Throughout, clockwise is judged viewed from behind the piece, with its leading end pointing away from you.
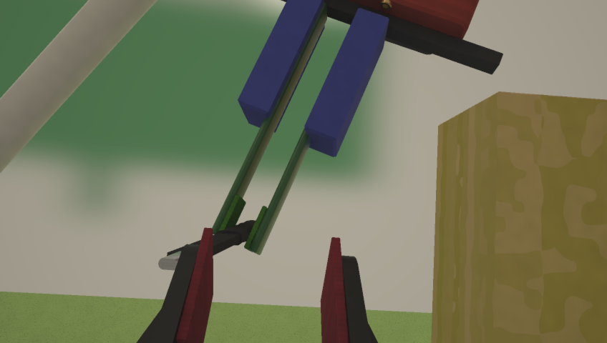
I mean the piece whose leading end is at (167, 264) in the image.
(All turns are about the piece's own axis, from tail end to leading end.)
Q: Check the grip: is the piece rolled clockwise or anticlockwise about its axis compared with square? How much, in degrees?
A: 19° clockwise
